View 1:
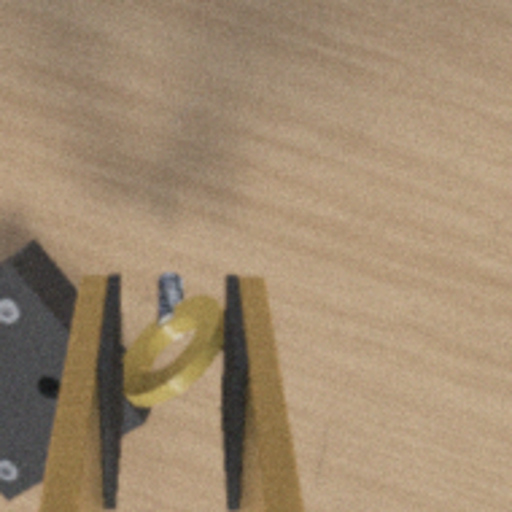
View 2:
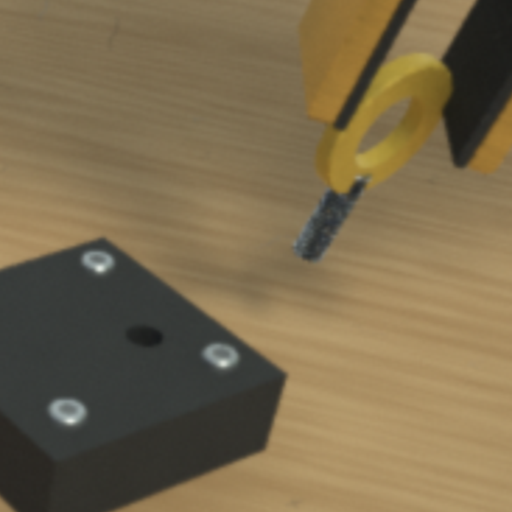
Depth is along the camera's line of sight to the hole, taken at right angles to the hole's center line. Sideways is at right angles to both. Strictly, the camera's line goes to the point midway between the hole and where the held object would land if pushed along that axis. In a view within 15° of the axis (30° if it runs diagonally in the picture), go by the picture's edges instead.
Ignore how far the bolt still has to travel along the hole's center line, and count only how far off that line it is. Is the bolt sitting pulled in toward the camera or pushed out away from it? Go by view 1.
Pulled in toward the camera, 28.4 mm.
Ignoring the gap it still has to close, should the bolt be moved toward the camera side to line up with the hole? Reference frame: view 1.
No
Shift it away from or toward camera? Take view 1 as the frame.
Away
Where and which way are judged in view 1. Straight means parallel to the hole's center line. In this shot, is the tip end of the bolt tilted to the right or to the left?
It's tilted to the left.
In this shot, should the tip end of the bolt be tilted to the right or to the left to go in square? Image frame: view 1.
It should be tilted to the right.
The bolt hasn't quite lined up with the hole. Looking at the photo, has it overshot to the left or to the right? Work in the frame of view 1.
It has overshot to the right.
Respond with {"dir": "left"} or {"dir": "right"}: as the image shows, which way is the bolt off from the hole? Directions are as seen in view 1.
{"dir": "right"}
